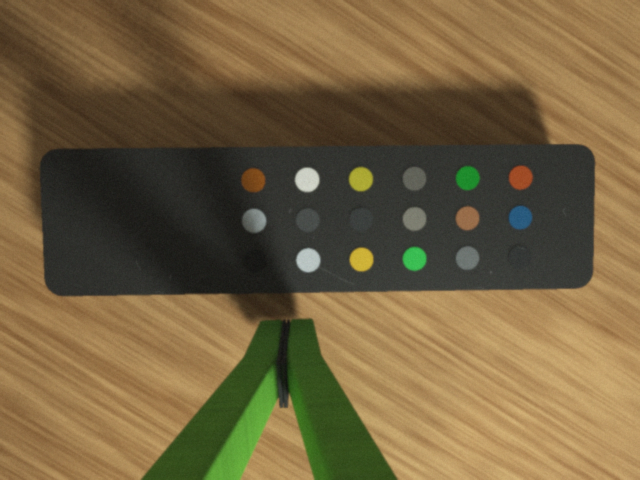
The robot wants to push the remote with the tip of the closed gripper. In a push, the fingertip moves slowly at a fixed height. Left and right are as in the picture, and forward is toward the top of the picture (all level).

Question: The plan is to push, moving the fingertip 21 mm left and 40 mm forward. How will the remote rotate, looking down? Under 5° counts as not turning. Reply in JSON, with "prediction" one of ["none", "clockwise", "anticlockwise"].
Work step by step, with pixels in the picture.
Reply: The push goes from (287, 338) to (222, 212).
In the picture, it goes mostly up.
The center of mass is at (320, 220).
The push's line passes left of the center of mass.
Pushing up, left of the center of mass, turns it clockwise.
Answer: {"prediction": "clockwise"}

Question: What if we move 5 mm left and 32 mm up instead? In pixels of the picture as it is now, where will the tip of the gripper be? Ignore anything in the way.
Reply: (257, 376)

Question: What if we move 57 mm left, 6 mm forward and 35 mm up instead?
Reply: (30, 357)
